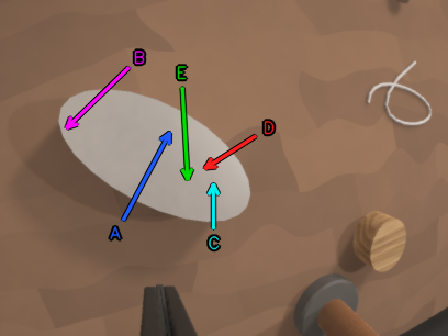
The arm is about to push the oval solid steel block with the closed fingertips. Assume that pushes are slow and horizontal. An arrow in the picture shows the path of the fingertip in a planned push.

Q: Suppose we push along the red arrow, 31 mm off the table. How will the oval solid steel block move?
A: It slides, and turns clockwise by about 15° (seen from above).
